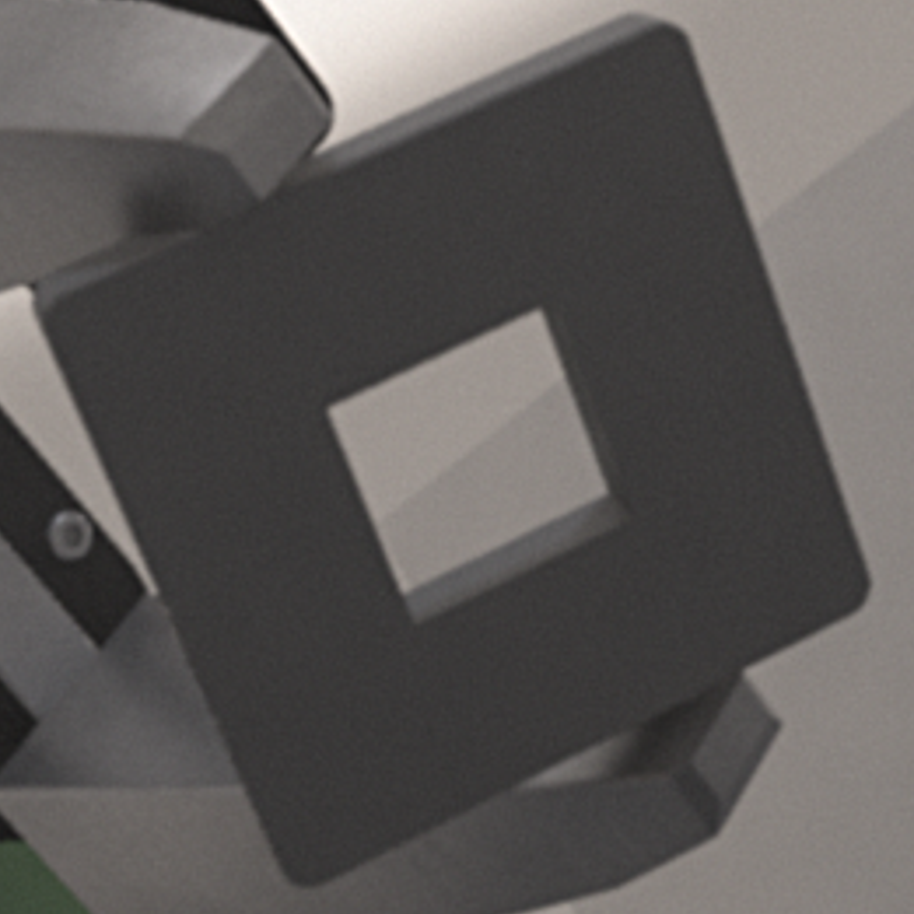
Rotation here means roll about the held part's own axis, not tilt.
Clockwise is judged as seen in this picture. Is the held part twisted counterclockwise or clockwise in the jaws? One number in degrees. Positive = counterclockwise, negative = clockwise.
-14.7

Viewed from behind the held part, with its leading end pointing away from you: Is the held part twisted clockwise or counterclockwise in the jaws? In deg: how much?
counterclockwise, 14.7°

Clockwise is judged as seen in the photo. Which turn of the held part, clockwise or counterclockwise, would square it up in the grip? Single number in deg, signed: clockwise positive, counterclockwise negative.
-14.7
